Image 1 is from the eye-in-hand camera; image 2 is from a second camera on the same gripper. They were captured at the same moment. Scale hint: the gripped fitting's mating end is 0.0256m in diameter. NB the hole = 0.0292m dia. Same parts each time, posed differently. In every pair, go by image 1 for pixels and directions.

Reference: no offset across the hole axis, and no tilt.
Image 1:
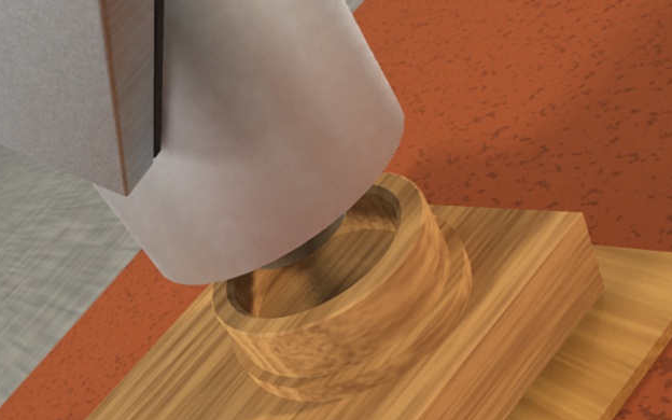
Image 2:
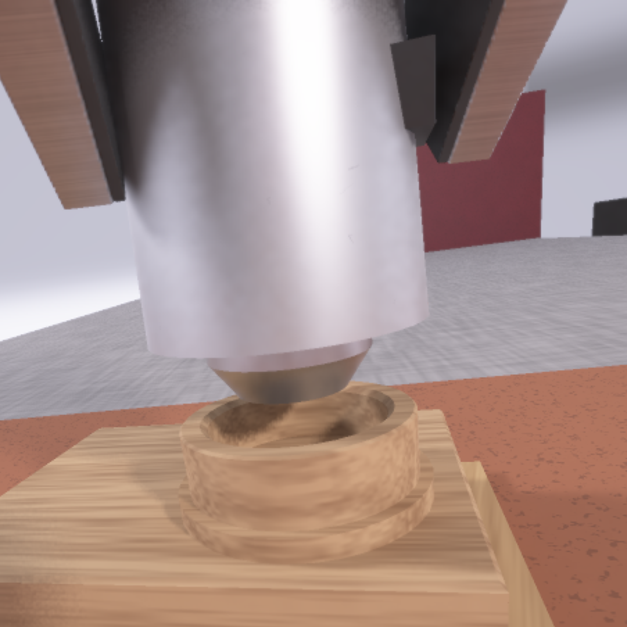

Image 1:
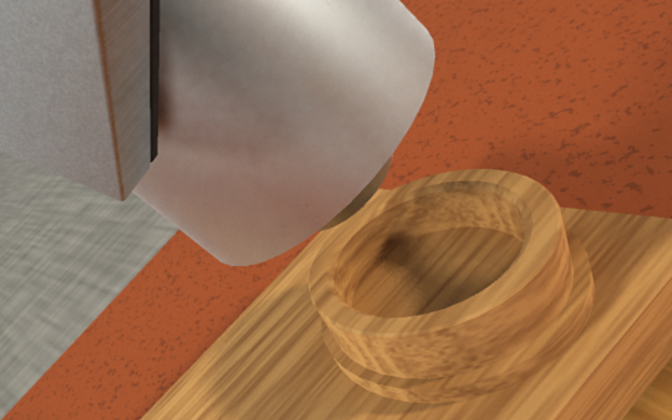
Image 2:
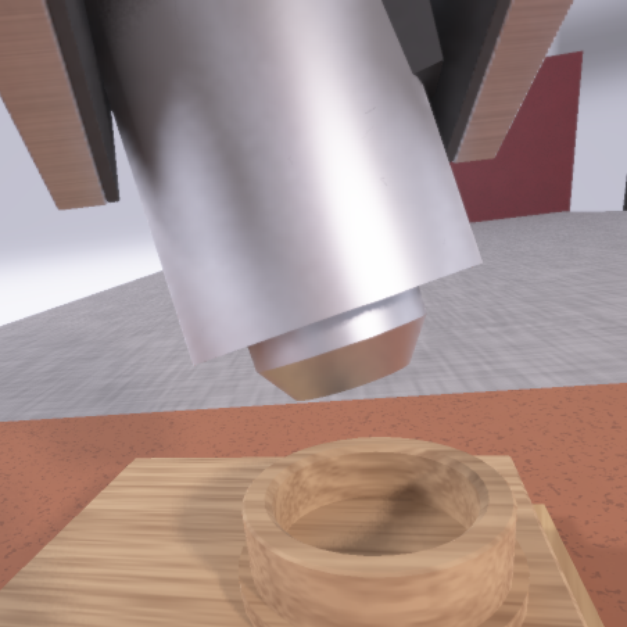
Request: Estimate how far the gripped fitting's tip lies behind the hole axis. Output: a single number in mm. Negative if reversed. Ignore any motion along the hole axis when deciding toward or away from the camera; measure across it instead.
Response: +4

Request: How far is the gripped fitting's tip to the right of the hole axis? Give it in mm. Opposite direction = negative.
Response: -6

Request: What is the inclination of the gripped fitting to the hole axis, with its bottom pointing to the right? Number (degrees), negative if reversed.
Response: +17

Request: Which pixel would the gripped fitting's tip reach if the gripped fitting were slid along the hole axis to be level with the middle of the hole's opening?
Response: (374, 248)

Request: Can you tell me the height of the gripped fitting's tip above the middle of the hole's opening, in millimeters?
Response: 14 mm

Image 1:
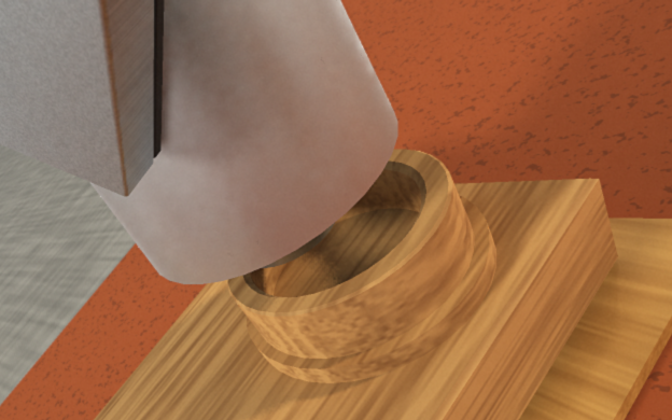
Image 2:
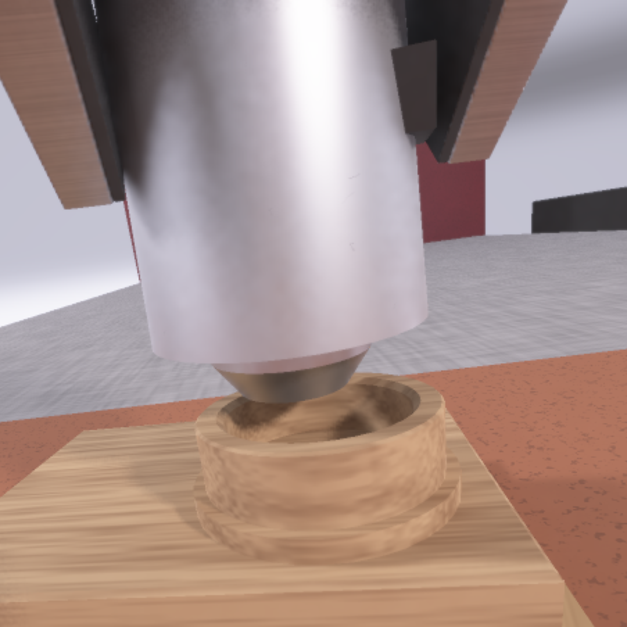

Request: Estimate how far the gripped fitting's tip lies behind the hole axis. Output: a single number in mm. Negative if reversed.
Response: +2

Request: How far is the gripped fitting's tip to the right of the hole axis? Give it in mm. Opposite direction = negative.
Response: -5

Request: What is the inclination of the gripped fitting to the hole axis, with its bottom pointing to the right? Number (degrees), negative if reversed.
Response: -1

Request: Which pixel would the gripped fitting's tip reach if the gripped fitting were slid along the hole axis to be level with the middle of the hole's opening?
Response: (293, 239)

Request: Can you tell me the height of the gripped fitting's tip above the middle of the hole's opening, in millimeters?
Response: 2 mm

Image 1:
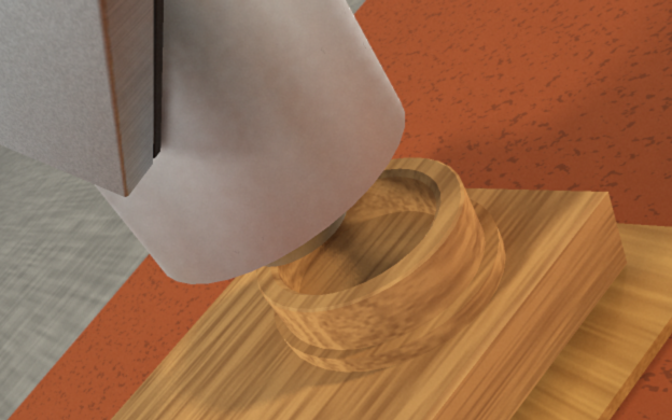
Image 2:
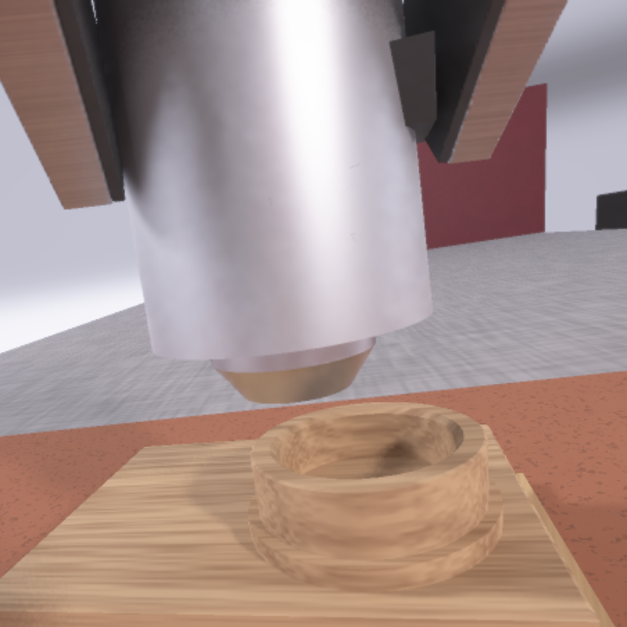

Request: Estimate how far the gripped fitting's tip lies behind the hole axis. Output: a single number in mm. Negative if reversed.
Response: -7

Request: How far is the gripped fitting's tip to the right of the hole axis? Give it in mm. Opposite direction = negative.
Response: -7

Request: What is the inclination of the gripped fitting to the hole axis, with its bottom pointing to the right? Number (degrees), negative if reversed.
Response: 0

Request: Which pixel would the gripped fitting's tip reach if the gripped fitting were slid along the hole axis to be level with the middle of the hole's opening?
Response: (324, 269)

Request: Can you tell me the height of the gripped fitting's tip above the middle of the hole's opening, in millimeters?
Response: 10 mm
